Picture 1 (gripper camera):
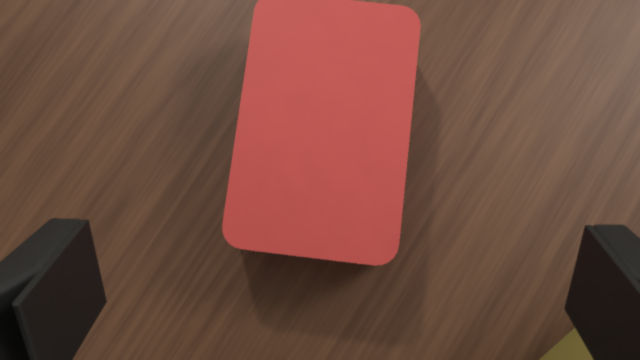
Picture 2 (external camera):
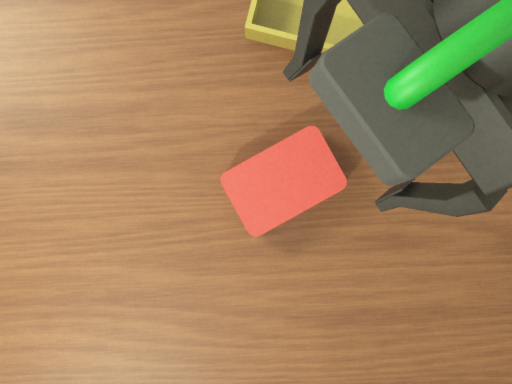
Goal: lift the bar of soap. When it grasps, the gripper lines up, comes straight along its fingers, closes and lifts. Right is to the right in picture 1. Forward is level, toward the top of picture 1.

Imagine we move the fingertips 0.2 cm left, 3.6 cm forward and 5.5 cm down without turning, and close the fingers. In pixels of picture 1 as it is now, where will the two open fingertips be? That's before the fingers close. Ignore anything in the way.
[176, 142] and [479, 145]

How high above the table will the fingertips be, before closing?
2.7 cm

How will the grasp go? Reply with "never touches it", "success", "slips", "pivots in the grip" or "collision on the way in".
success

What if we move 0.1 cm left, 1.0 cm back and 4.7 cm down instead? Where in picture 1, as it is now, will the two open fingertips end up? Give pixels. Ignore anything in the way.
[164, 297] and [497, 302]

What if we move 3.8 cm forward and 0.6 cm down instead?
[120, 86] and [548, 88]

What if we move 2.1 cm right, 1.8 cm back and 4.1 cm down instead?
[236, 330] and [589, 336]
